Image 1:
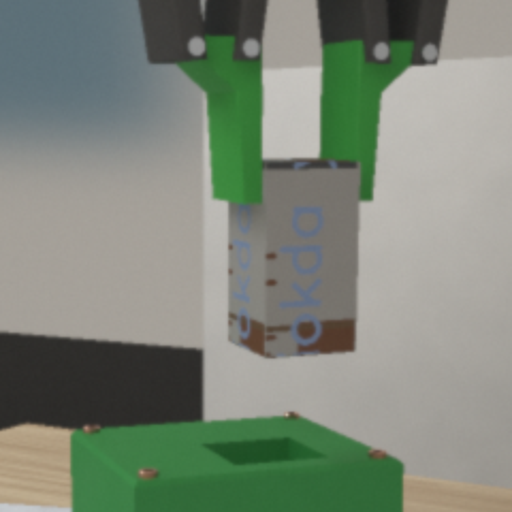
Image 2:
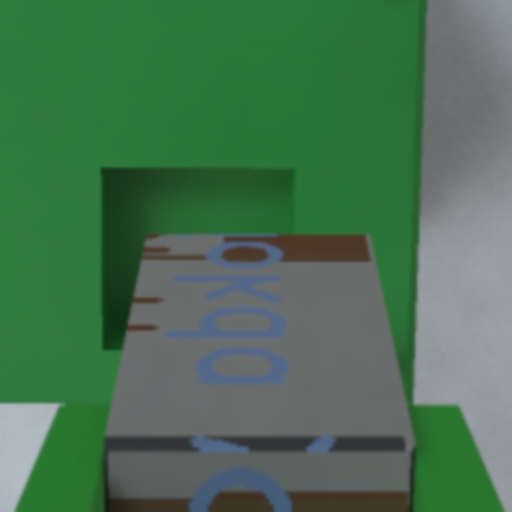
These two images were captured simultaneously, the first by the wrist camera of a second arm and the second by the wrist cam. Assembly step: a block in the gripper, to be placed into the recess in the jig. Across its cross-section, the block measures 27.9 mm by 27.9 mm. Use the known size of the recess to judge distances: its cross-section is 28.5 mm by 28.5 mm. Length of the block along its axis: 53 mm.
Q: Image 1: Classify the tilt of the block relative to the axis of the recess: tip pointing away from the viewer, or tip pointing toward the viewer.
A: away
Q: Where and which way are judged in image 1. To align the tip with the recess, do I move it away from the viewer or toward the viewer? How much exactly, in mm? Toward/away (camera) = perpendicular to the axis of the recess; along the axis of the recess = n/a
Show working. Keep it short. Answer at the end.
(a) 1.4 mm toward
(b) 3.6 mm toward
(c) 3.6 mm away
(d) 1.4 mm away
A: Image 1: tip at [290, 346], recess at [263, 450]
Image 2: tip at [258, 335], recess at [197, 260]
Let g be the gap along the axis, d the offset away from image 1's camera, and s the offset to the right in image 1
s ≈ 7.5 mm
In image 1 it looks 29.9 mm out along the axis: 0.98 g + 0.22 d = 29.9
In image 2 it looks 9.1 mm out along the axis: 0.33 g - 0.89 d + 0.33 s = 9.1
Solving: g = 29.7 mm, d = 3.6 mm
Answer: b
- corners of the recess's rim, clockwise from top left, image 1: [200, 444], [288, 437], [329, 457], [235, 465]
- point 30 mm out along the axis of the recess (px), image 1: [264, 347]
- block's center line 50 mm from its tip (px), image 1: [292, 171]
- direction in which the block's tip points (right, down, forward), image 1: [0.00, 0.98, 0.19]
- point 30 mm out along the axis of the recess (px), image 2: [193, 338]
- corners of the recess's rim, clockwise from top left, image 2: [100, 166], [295, 168], [291, 351], [102, 350]
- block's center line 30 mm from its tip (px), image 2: [258, 456]
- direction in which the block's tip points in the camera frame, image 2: [0.00, -0.23, 0.97]
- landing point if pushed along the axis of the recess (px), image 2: [253, 258]
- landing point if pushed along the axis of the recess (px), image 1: [289, 448]
